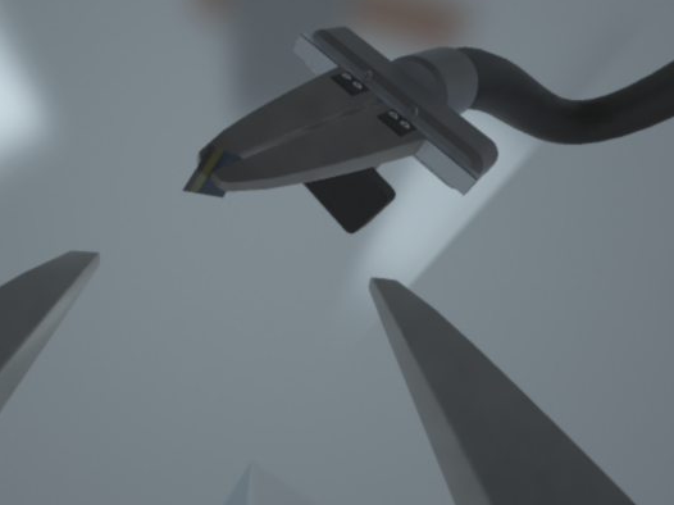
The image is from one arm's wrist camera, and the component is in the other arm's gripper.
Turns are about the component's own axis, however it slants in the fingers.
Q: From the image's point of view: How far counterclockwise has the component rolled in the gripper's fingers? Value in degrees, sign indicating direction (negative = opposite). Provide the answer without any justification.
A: 9
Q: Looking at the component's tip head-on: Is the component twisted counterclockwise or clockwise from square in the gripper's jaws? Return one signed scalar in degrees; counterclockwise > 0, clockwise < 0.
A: 9
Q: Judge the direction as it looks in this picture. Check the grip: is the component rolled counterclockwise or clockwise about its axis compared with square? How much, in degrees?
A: Counterclockwise, 9°
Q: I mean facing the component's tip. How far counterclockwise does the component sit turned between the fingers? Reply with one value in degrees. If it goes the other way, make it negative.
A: 9
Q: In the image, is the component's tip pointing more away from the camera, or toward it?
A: Toward
